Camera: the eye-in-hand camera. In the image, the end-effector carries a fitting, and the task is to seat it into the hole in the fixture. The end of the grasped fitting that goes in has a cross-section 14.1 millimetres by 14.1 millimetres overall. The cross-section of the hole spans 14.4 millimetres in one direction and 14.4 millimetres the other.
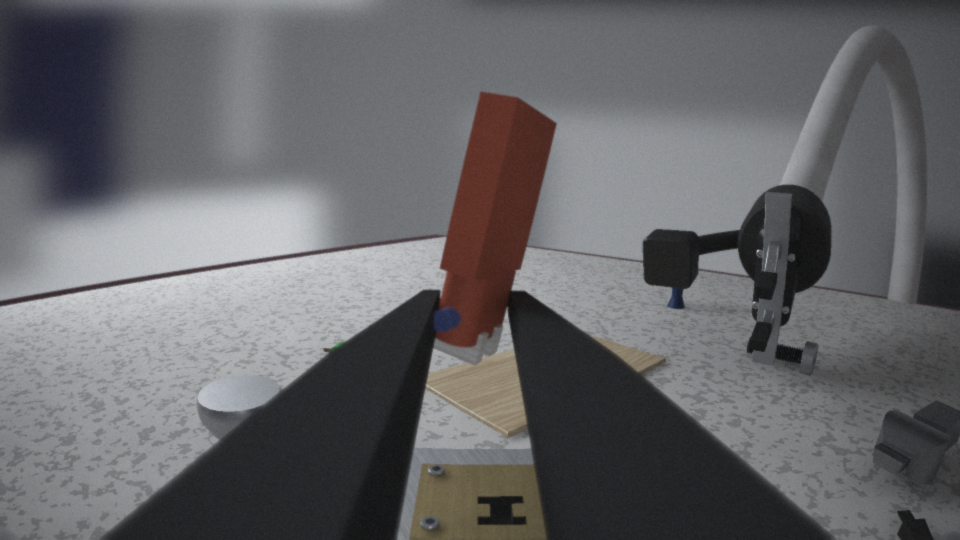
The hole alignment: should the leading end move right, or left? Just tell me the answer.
right

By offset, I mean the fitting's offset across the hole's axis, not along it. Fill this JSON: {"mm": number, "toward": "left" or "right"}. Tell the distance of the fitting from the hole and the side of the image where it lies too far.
{"mm": 12, "toward": "left"}

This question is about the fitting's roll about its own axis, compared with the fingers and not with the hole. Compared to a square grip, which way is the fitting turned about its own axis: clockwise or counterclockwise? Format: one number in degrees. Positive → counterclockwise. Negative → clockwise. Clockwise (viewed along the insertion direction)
-26

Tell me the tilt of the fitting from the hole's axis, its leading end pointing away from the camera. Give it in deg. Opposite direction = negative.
1

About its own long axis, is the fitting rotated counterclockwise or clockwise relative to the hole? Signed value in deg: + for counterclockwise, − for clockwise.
-26

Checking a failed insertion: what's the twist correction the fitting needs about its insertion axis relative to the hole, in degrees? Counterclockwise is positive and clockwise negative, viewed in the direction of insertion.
26°

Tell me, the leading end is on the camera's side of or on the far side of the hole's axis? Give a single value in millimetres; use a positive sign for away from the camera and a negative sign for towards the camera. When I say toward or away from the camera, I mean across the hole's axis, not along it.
10

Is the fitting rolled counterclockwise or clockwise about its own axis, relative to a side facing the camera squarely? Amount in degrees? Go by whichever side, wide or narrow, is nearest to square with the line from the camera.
23 degrees clockwise
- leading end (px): (464, 350)
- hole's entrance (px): (501, 510)
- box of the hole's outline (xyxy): [477, 496, 526, 525]
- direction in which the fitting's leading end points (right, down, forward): [-0.23, 0.95, 0.20]
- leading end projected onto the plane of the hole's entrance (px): (463, 490)
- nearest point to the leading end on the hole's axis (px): (506, 364)
